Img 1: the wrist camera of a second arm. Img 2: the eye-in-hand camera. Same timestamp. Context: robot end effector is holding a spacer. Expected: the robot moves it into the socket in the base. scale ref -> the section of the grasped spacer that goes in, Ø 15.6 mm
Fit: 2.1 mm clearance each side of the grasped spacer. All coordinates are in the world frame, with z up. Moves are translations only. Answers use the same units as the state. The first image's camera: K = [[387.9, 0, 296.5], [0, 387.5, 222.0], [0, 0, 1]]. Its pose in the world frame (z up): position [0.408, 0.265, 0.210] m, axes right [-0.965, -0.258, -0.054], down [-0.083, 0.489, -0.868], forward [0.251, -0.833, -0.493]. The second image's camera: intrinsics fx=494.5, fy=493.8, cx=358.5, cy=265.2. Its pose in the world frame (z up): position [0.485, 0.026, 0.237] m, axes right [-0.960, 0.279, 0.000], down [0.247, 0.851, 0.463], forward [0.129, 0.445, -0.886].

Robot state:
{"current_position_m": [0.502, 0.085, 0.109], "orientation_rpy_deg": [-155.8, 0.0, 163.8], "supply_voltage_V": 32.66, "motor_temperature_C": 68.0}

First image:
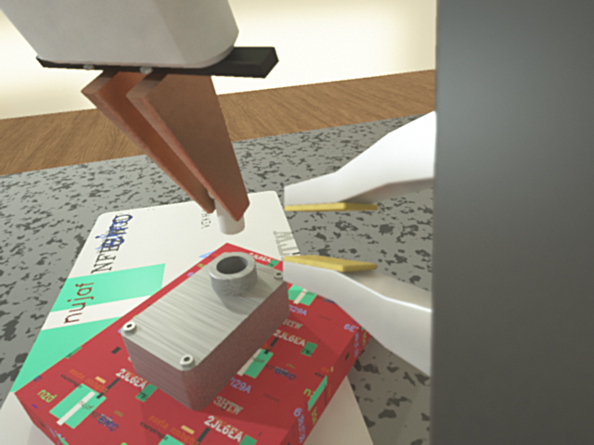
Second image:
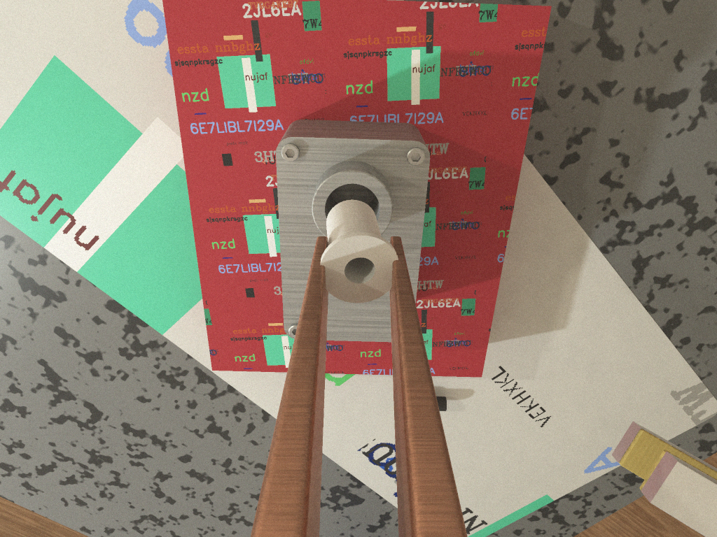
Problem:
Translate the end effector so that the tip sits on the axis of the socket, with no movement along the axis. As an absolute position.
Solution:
[0.504, 0.090, 0.109]
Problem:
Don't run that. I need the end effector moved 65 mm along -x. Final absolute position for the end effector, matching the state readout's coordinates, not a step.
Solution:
[0.437, 0.085, 0.109]
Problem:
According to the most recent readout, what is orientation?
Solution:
[-155.8, 0.0, 163.8]
